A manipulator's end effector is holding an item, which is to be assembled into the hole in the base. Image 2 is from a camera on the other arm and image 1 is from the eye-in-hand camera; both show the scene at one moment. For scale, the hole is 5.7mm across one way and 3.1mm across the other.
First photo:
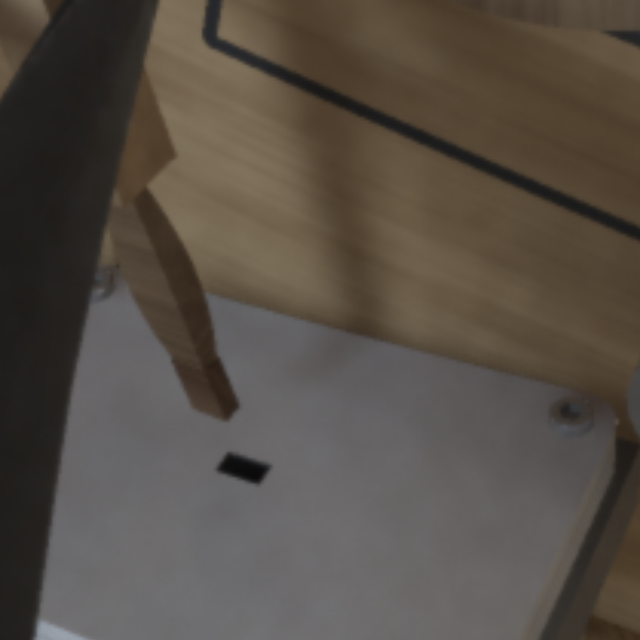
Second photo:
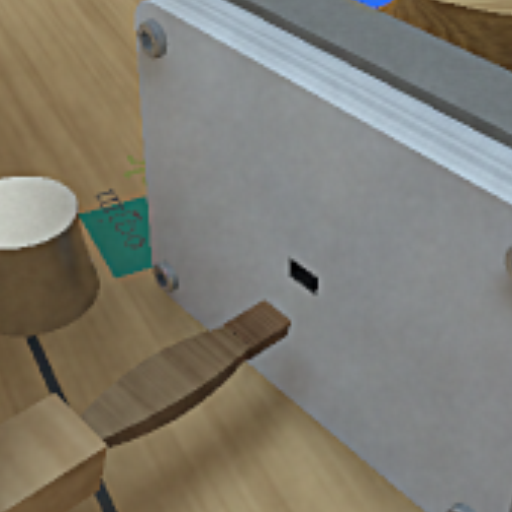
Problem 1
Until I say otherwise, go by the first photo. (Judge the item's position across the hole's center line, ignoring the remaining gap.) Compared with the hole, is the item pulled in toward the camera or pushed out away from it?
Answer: Pushed out
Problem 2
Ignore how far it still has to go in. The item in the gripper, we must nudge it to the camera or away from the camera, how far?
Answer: To the camera, 3 mm.
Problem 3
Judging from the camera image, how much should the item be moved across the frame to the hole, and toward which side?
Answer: 2 mm toward the right
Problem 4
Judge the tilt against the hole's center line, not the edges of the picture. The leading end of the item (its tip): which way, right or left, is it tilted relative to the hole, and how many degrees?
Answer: Right, 9°
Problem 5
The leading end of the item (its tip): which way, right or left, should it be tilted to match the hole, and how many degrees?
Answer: Left, 9°
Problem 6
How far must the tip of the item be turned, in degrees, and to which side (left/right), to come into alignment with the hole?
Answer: 9 degrees, left
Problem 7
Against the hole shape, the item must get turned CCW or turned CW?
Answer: CCW
